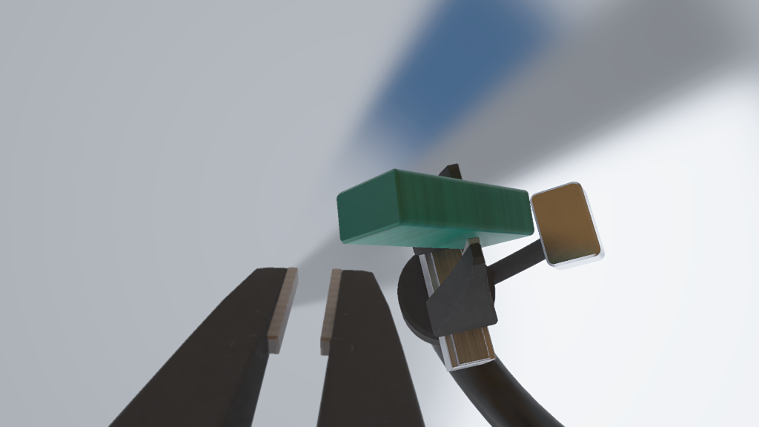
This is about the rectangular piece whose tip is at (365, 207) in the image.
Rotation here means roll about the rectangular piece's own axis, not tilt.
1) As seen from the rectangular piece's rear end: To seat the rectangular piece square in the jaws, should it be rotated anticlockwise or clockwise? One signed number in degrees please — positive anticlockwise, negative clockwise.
-7.9

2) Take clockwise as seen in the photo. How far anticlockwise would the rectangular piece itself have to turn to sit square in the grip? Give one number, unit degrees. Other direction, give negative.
7.9

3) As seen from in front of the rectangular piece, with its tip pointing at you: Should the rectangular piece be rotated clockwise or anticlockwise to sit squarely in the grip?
anticlockwise
